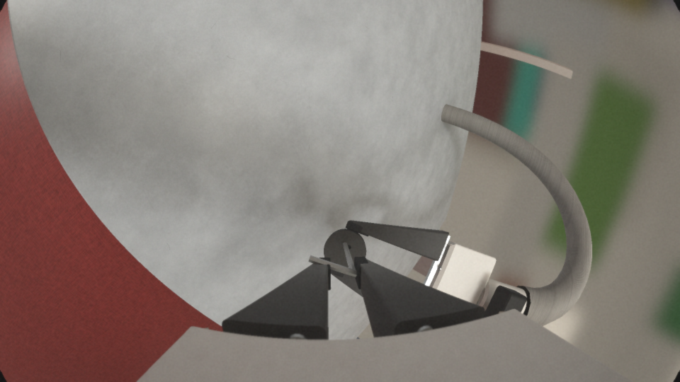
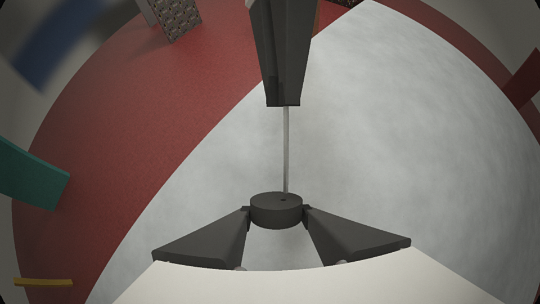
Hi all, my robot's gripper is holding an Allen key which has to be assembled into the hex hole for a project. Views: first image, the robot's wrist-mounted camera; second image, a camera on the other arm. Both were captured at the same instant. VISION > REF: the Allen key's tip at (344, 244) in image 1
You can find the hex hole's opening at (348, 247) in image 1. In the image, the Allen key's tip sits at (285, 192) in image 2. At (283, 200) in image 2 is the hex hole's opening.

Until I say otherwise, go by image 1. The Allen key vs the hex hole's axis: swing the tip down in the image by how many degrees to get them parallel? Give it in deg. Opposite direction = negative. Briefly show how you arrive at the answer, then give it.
Tip at (344, 244)
50 mm back along its center line: (349, 258)
If it were straight, that would be at (342, 255)
The difference has a component of 2.8 px down in the image
At about 1.26 px/mm, that's 2.8 / 1.26 = 2.2 mm
Its tail end leans asin(2.2 / 50) = 3° that way, so its tip points up in the image
Answer: +3
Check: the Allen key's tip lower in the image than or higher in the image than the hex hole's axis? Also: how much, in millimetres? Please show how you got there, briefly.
Tip at (344, 244), hex hole at (348, 247)
Gap along the axis ≈ 4.6 mm
Pushed straight in, it lands at (345, 243)
Its miss has a component of 3.7 px up in the image
Scale that way ≈ 0.99 px/mm
Offset = 3.7 / 0.99 = 3.7 mm
Answer: 3.7 mm higher
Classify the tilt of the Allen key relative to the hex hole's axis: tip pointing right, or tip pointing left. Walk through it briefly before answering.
Tip at (344, 244)
50 mm back along its center line: (349, 258)
If it were straight, that would be at (342, 255)
The difference has a component of 6.7 px right
At about 1.32 px/mm, that's 6.7 / 1.32 = 5.1 mm
Its tail end leans asin(5.1 / 50) = 6° that way, so its tip points left
Answer: left
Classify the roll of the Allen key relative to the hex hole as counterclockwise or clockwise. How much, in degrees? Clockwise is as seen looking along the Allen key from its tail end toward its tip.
Unclear from this view: probably between 30 degrees clockwise and 20 degrees counterclockwise. I'd look again from closer, or from another side.
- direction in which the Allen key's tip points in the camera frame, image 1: [-0.04, 0.00, 1.00]
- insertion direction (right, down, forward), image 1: [0.06, 0.04, 1.00]
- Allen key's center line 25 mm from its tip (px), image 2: (286, 163)
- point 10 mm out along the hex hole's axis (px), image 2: (283, 188)
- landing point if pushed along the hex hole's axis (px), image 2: (285, 198)
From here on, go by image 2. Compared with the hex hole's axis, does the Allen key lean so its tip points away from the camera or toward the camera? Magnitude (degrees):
6 degrees away
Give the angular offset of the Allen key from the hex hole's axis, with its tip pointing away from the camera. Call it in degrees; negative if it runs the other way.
+6
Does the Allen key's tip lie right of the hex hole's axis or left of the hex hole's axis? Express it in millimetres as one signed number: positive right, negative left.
+1.8
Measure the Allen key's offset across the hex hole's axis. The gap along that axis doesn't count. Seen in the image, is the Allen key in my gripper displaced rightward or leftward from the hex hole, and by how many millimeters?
Rightward, 1.8 mm
